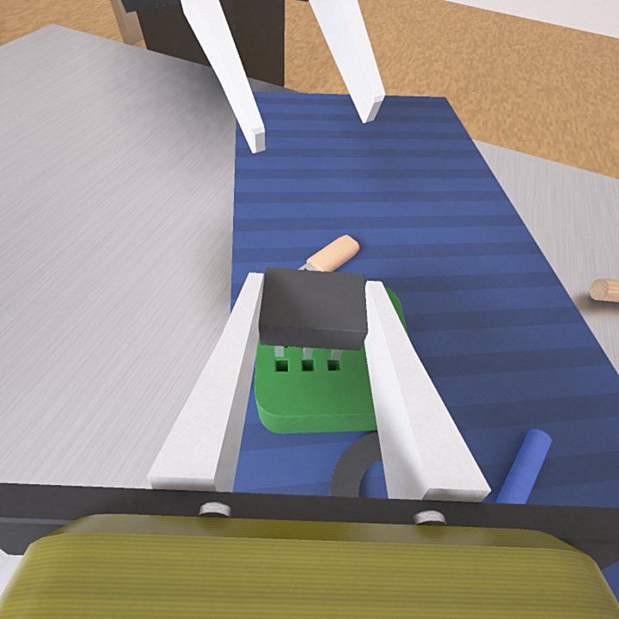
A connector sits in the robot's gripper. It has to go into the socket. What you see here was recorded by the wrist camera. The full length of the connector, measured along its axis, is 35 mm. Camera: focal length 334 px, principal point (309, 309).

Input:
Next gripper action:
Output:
Twist the connector 4.6° counterclockwise, as seen from its rear end. Then push it straight in.
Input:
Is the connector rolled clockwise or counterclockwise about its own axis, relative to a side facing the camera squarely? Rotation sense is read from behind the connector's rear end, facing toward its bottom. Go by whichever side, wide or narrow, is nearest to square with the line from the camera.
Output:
counterclockwise
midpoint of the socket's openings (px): (307, 352)
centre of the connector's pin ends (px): (307, 342)
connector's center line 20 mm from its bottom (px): (311, 318)
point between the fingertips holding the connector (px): (314, 293)
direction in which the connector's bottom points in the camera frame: [-0.07, 0.54, 0.84]
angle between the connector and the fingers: 70.3°
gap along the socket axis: 12 mm
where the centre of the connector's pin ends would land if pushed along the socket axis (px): (306, 353)
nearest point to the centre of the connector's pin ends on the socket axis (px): (309, 341)
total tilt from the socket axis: 0.0°
